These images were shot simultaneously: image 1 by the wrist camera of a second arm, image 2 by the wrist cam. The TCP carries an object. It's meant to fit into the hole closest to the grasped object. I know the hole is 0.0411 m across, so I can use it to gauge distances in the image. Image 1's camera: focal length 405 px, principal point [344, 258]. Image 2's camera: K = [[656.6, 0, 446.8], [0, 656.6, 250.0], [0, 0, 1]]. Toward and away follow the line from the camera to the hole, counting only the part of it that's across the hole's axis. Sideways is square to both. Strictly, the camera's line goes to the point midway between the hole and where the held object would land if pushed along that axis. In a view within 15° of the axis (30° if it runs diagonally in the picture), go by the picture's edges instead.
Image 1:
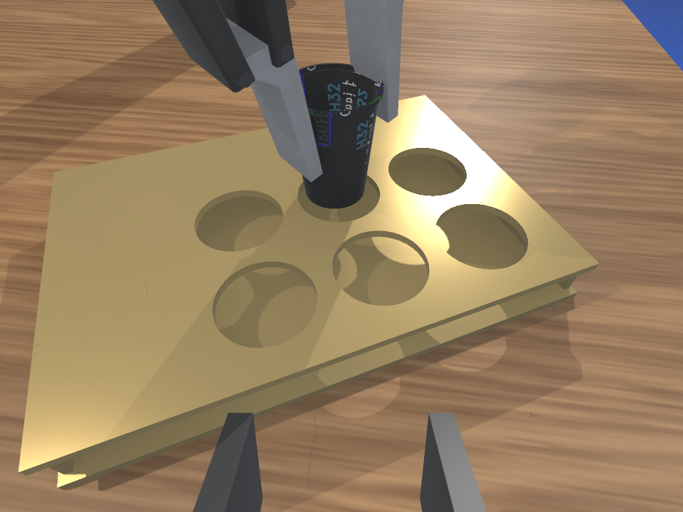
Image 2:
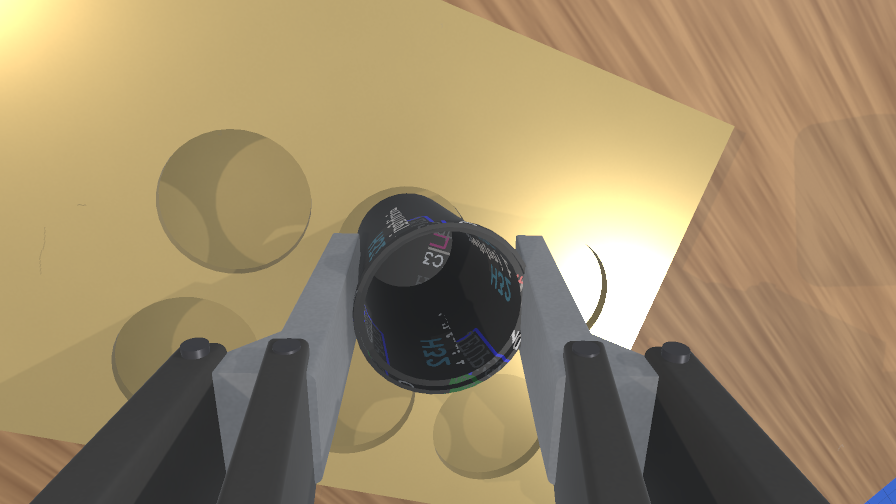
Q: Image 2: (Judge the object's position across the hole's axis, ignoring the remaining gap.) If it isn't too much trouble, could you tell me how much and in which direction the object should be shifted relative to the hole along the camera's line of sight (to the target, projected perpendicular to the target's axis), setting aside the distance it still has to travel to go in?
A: 3.0 mm away from the camera
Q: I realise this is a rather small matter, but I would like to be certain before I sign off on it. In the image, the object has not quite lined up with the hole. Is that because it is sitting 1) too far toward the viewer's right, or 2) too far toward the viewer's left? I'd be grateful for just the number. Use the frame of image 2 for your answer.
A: 1
